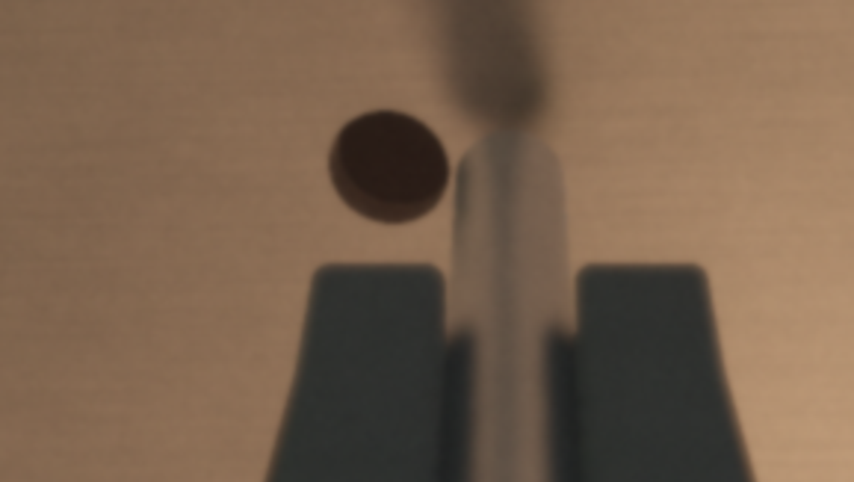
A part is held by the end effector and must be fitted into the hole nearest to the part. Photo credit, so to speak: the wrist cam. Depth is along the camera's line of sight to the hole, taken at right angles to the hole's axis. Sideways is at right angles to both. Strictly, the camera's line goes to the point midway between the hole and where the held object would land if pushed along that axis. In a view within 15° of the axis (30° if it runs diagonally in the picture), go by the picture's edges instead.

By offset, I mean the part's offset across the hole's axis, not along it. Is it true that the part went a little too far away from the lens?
No

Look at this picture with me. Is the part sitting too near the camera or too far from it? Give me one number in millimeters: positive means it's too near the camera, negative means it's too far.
+4.9 mm

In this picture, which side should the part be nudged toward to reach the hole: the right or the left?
It should be nudged toward the left.

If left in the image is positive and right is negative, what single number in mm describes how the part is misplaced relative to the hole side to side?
-8.2 mm

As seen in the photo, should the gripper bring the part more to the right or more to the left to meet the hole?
It should bring it more to the left.

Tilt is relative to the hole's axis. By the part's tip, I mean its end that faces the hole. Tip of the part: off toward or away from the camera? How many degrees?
Away, 3°

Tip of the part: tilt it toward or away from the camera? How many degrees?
Toward, 3°

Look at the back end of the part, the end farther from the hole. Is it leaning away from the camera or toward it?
Toward it

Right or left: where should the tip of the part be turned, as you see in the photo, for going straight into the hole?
right
